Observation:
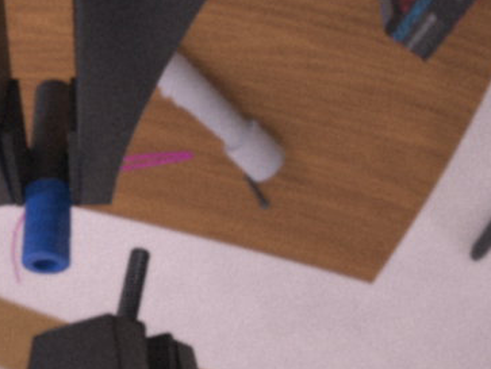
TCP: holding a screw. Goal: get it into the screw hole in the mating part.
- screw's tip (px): (140, 252)
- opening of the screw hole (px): (45, 265)
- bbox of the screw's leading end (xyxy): [130, 246, 150, 258]
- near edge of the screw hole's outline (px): (44, 259)
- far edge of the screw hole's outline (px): (47, 270)
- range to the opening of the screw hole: 9.5 cm
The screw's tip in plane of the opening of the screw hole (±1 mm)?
yes
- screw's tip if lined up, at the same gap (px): (45, 268)
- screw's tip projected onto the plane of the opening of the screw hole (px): (140, 249)
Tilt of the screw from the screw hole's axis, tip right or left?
right
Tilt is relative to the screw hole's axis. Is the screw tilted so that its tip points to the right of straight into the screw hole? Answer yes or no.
yes
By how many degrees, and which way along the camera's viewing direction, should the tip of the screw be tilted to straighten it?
7° toward the camera
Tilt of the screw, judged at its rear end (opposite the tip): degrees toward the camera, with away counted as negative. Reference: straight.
7°
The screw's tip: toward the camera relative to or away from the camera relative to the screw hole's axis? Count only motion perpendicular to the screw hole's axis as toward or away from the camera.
toward
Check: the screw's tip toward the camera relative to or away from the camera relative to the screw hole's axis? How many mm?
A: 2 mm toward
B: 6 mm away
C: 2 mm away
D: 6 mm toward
D
